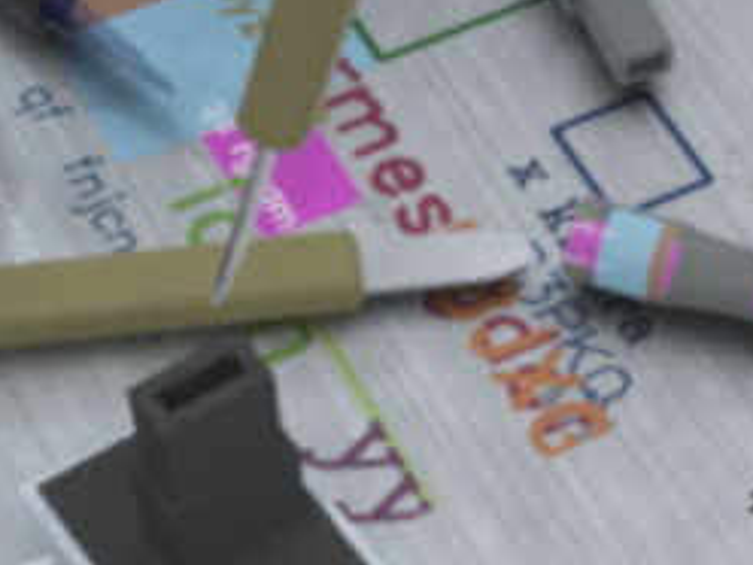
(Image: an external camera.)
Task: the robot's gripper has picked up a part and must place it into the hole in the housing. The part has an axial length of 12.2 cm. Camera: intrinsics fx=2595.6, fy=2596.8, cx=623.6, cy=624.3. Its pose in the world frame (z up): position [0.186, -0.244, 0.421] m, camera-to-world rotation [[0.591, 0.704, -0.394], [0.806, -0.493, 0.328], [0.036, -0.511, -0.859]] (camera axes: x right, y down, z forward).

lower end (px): (220, 296)
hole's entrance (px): (200, 381)
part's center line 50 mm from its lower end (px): (300, 46)
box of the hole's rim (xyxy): [153, 351, 247, 413]
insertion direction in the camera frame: [-0.04, 0.51, 0.86]
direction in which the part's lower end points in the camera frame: [-0.34, 0.67, 0.66]
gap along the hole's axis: 23.6 mm
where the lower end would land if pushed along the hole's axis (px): (234, 382)
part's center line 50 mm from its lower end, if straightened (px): (187, 85)
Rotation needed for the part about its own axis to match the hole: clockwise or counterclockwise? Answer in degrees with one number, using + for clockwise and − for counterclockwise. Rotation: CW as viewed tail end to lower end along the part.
38
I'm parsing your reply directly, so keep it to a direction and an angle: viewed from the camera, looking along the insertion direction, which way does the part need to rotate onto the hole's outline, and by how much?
clockwise 38°
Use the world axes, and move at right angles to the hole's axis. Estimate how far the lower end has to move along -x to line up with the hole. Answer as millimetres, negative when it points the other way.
3.3
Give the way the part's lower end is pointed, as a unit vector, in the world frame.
[0.01, -0.39, -0.92]
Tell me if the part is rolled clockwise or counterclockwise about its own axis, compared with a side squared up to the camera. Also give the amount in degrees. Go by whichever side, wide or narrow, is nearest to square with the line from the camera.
clockwise, 8 deg
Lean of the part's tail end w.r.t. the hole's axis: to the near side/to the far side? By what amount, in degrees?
far side, 10 deg
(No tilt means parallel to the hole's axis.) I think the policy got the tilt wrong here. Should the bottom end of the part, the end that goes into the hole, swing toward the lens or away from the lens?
away
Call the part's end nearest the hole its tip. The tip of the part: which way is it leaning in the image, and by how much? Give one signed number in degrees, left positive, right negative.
21°
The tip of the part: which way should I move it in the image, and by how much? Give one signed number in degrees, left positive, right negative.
-21°
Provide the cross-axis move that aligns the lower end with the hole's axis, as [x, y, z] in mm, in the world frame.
[-3.3, -4.7, 0.0]
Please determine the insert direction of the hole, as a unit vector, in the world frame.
[0.00, 0.00, -1.00]
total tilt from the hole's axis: 23 deg
